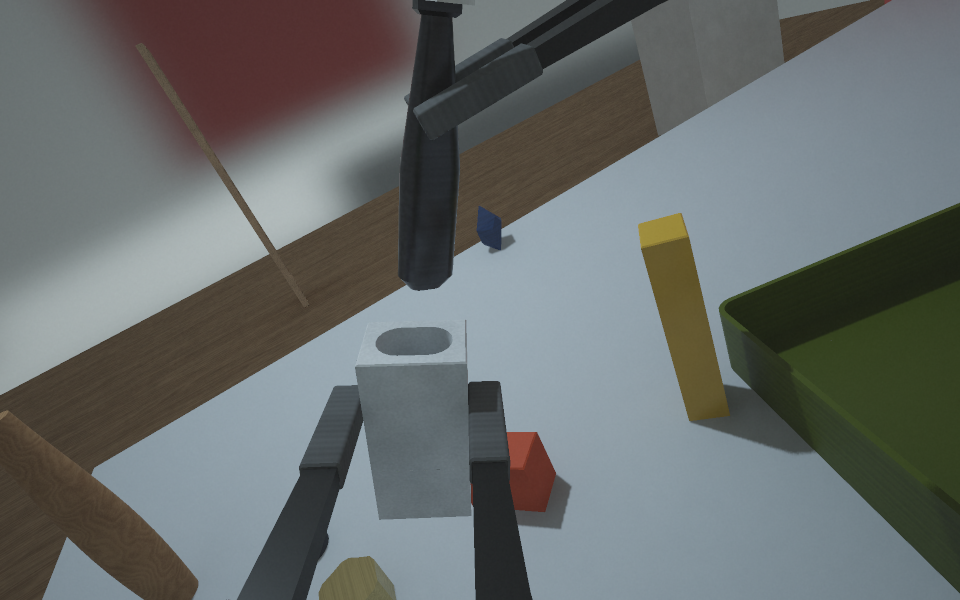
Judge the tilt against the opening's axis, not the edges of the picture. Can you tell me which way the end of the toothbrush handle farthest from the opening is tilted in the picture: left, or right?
Right
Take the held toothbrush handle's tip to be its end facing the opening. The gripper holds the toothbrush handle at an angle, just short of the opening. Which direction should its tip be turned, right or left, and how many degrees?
Right, 6 degrees
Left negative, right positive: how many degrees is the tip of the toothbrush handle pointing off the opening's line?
-6°
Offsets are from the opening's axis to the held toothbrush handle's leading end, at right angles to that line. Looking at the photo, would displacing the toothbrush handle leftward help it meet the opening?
Yes
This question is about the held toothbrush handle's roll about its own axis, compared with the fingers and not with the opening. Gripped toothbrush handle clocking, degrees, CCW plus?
+11°
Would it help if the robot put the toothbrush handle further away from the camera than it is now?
No
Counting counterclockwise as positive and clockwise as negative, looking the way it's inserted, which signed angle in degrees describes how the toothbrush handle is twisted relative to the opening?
24°
